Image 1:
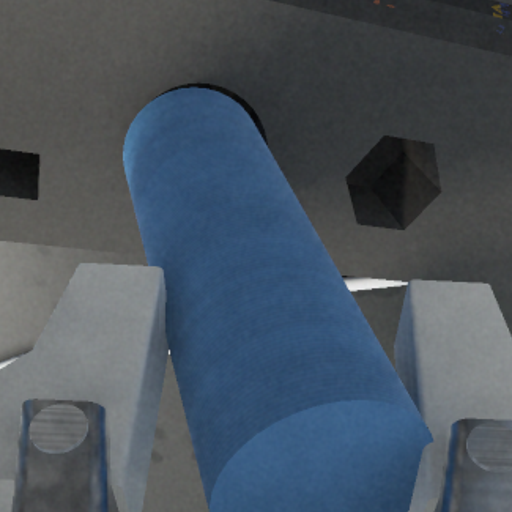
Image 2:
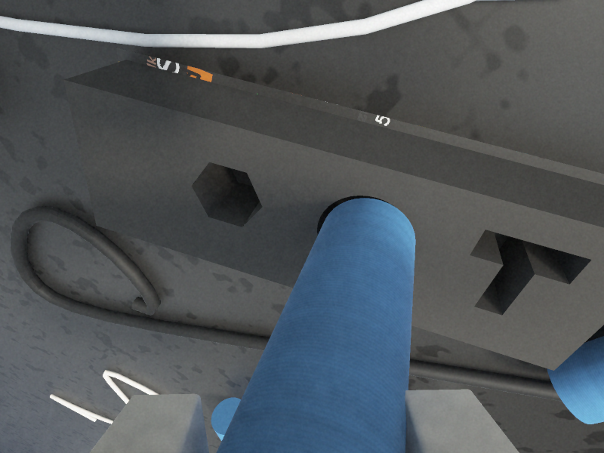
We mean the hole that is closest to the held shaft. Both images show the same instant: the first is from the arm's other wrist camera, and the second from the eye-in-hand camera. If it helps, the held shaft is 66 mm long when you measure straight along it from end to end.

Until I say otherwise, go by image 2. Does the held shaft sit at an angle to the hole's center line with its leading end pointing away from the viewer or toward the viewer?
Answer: Away
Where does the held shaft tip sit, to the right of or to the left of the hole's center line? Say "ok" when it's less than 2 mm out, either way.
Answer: ok
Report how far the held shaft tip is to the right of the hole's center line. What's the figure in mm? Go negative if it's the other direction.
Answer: +1.0
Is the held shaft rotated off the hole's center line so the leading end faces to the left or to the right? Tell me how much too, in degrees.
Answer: Right, 2°
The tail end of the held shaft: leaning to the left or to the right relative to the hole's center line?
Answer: Left
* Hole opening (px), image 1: [199, 155]
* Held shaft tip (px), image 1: [193, 157]
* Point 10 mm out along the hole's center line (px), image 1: [210, 182]
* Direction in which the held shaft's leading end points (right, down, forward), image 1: [-0.28, -0.65, 0.71]
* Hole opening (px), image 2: [362, 236]
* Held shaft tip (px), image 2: [367, 239]
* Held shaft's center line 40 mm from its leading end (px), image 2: [325, 403]
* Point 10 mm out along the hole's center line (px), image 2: [356, 265]
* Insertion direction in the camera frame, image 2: [0.25, -0.56, 0.79]
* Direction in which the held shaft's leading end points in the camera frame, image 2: [0.28, -0.50, 0.82]
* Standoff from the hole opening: 0.9 mm
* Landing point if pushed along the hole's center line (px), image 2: [367, 237]
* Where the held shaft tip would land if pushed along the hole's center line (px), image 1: [192, 155]
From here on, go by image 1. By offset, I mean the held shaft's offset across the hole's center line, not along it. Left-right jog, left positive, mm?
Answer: -0.9 mm
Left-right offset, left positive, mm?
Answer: 0.9 mm
